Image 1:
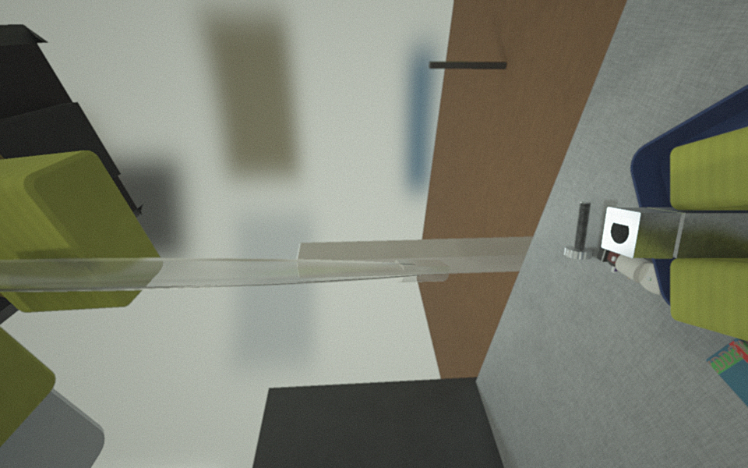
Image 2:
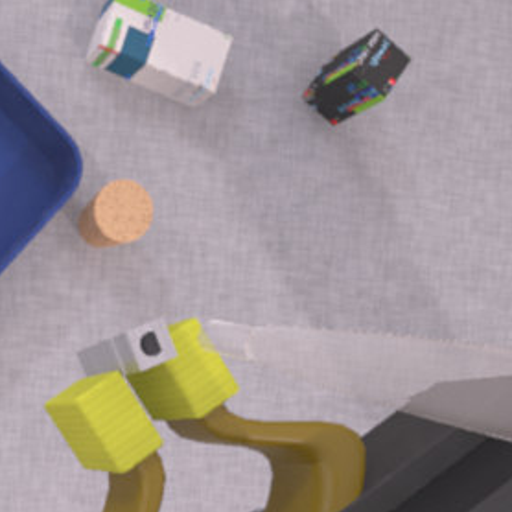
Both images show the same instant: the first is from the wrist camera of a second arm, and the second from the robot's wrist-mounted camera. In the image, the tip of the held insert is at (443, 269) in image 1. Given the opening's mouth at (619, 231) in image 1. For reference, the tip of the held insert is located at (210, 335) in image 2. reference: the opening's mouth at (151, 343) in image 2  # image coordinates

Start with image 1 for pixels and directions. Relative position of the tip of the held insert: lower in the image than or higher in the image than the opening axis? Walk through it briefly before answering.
Tip at (443, 269), opening at (619, 231)
Gap along the axis ≈ 28.3 mm
Pushed straight in, it lands at (618, 270)
Its miss has a component of 39.3 px toward the bottom of the picture
Scale that way ≈ 6.2 px/mm
Offset = 39.3 / 6.2 = 6.3 mm
Final answer: Lower
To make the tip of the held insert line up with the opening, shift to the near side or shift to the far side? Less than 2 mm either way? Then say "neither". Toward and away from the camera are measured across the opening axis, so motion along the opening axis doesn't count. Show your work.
Image 1: tip at (443, 269), opening at (619, 231)
Image 2: tip at (210, 335), opening at (151, 343)
Let g be the gap along the axis, d the offset away from image 1's camera, and s the offset downward in image 1
s ≈ 6.3 mm
In image 1 it looks 22.8 mm out along the axis: 0.8 g + 0.59 d - 0.04 s = 22.8
In image 2 it looks 1.4 mm across the axis (down is positive): -0.95 d + 0.3 s = 1.4
Solving: g = 28.4 mm, d = 0.5 mm
Final answer: neither
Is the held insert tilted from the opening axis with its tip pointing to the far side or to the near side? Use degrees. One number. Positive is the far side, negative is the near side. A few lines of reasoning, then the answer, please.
If it were straight, the held insert would be seen about 79° from end-on
It's seen about 58° from end-on
Its rear end leans 79 - 58 = 21° to the near side, so its tip points to the far side
Final answer: 21
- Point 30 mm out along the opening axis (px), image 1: (432, 230)
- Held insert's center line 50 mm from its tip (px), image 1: (50, 273)
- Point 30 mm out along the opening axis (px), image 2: (257, 307)
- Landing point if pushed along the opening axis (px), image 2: (120, 364)
